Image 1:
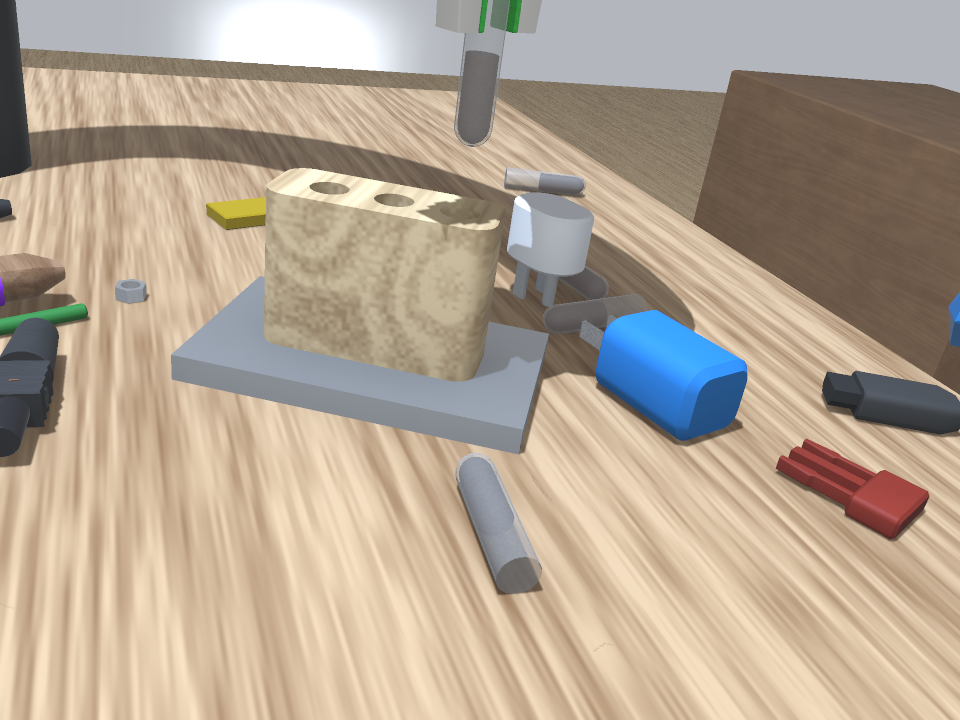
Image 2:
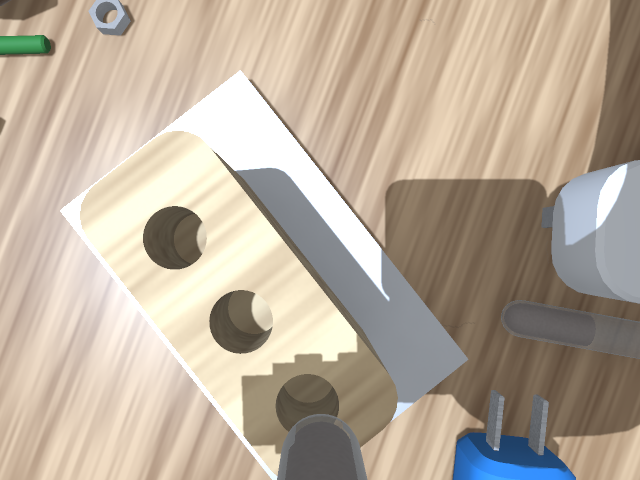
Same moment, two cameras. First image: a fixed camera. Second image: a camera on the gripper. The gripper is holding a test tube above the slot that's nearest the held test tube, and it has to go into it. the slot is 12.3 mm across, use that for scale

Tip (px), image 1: [470, 145]
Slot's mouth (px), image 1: [460, 212]
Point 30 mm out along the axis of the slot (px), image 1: [472, 112]
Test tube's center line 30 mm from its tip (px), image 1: [484, 39]
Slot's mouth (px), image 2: [307, 405]
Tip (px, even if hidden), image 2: [320, 440]
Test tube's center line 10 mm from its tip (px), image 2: [321, 471]
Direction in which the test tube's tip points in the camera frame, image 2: [-0.01, 0.01, 1.00]
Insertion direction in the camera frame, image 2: [-0.01, 0.01, 1.00]
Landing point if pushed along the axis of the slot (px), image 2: [318, 398]
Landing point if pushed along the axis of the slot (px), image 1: [462, 210]

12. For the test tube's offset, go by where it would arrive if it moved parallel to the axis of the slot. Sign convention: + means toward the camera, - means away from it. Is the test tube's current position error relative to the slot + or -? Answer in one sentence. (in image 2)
The error is +.

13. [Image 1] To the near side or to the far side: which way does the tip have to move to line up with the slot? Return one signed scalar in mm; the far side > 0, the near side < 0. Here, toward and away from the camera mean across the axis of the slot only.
-2.5

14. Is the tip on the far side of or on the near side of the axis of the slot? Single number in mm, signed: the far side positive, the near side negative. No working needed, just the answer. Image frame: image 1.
2.5
